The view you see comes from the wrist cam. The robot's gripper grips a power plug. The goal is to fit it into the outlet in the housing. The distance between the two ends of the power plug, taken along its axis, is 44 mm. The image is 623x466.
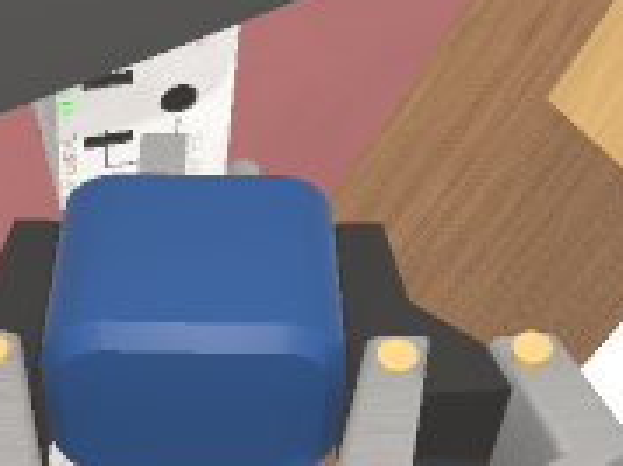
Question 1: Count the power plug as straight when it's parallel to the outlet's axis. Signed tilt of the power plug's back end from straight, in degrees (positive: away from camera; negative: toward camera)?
-11.0°
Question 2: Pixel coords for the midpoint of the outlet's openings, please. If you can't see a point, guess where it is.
(141, 105)
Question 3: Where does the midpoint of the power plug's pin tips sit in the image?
(201, 169)
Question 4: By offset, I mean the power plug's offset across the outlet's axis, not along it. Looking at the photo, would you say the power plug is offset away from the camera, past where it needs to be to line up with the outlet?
Yes
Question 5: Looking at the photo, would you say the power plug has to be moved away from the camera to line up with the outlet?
No
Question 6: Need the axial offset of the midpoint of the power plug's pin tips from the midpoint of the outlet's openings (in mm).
14.3 mm
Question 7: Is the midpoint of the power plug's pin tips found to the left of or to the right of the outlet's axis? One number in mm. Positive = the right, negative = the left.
4.8
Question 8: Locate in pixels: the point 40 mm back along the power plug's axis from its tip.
(193, 394)
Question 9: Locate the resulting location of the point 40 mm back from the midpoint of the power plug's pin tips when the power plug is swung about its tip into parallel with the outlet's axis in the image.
(296, 401)
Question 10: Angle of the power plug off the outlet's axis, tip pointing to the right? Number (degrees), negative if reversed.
15.7
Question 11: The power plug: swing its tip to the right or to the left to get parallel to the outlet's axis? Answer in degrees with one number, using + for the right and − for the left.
-15.7
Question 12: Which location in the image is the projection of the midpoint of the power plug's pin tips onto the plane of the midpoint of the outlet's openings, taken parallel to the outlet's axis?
(174, 100)
